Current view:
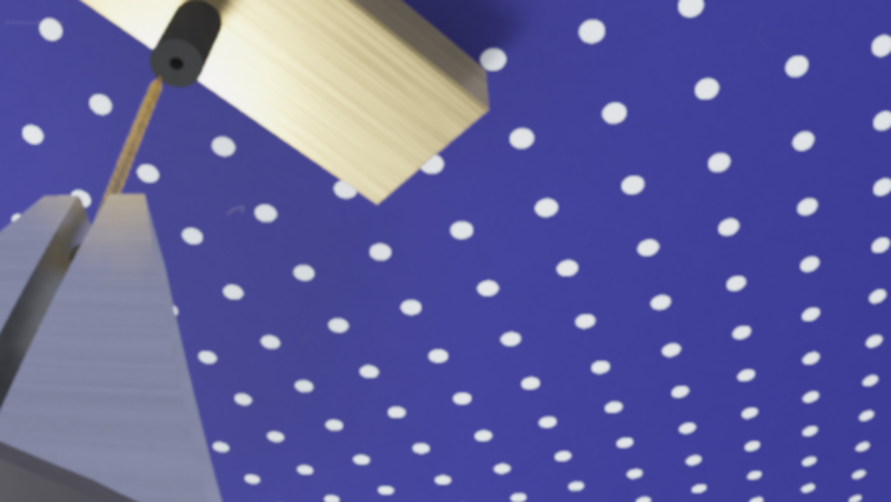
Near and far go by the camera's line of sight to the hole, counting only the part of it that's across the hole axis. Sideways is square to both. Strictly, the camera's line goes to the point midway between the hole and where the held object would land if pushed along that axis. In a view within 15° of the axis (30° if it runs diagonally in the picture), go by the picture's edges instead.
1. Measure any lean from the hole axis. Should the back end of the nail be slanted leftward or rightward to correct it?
It should be slanted leftward.
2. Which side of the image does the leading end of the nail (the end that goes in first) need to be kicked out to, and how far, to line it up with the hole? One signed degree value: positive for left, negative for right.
-2°
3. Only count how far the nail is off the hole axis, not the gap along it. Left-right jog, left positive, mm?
-1.5 mm
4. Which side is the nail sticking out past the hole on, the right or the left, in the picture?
left
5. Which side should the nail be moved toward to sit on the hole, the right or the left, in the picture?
right
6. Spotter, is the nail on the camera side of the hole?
Yes
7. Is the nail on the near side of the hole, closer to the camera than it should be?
Yes
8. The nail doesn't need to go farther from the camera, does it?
Yes, it does.
